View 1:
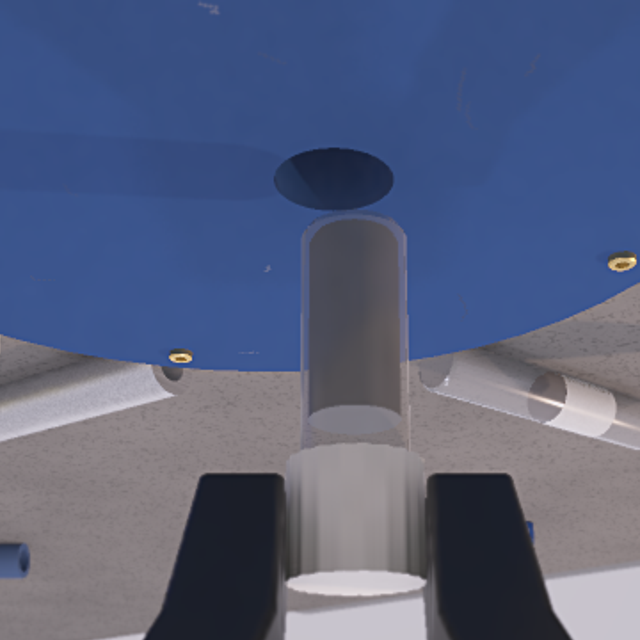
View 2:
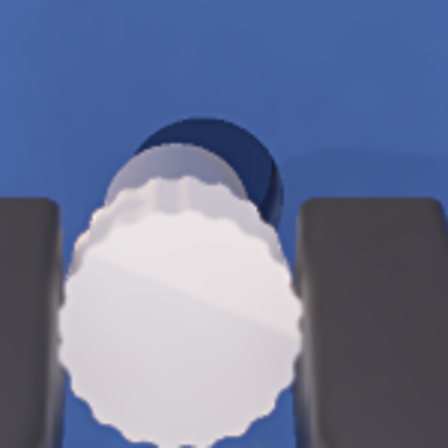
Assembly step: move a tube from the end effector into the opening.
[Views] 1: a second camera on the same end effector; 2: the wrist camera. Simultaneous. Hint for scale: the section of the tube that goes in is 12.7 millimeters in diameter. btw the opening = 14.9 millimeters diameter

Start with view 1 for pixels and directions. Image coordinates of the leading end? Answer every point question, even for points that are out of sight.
(353, 232)
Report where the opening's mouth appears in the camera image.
(334, 181)
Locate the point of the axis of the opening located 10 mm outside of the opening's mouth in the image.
(333, 254)
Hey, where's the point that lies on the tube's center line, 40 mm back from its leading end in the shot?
(355, 554)
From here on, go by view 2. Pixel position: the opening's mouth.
(202, 198)
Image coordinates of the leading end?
(176, 214)
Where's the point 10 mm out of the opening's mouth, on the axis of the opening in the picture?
(204, 217)
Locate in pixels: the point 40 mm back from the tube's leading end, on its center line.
(179, 319)
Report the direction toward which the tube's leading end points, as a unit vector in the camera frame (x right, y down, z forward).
[0.00, -0.17, 0.98]
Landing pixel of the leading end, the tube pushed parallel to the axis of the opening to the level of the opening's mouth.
(175, 200)
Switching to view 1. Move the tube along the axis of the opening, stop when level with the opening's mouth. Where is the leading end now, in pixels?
(353, 180)
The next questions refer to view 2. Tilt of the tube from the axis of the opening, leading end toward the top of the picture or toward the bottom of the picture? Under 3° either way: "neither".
neither
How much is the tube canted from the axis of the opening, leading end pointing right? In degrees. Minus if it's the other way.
0
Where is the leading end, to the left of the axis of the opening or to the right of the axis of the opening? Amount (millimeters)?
left, 2 mm
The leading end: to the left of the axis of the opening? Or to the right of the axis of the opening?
left
